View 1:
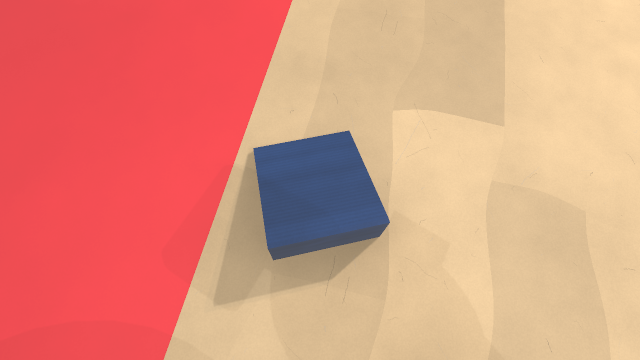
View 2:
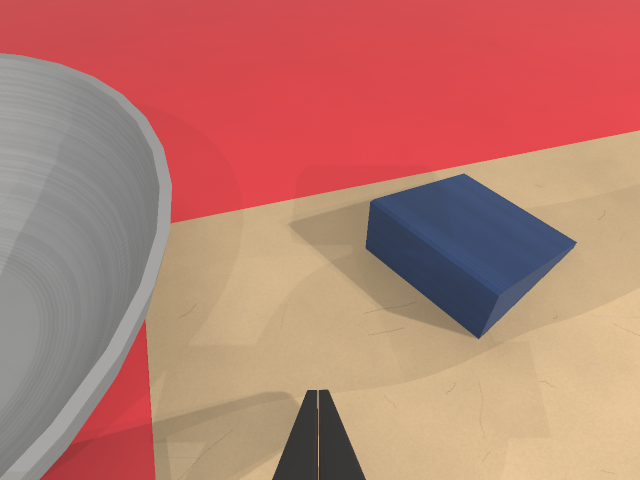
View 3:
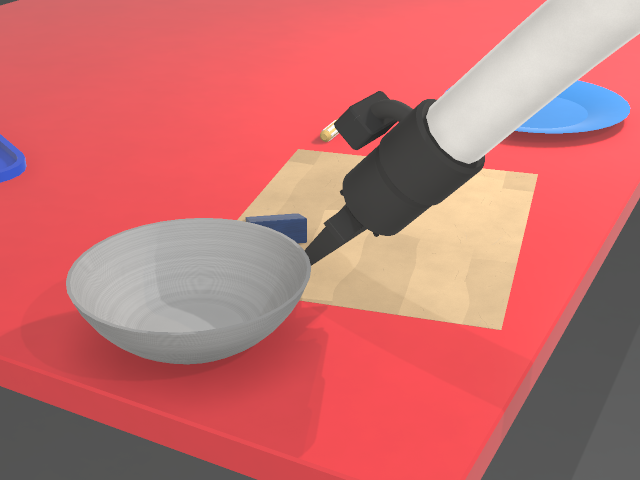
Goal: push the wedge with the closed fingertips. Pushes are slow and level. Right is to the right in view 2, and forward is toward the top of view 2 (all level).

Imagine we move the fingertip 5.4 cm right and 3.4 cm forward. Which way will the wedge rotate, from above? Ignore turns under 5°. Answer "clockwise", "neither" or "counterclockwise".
counterclockwise
